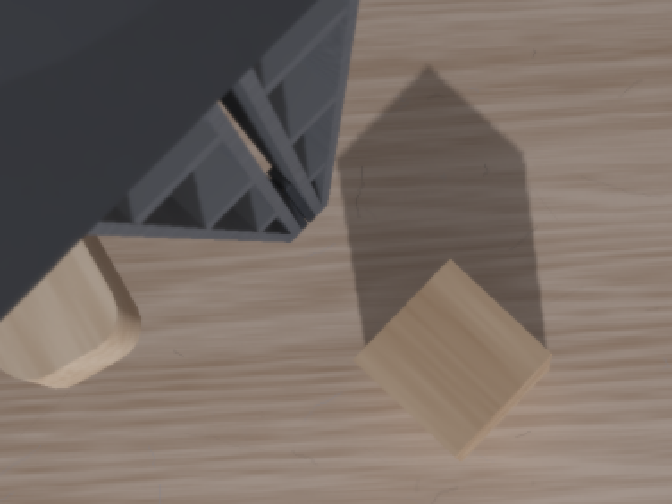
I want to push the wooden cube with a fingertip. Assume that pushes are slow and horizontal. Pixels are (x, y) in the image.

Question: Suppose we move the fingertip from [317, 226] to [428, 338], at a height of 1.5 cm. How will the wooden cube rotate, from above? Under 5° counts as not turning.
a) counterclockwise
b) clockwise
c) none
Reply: c
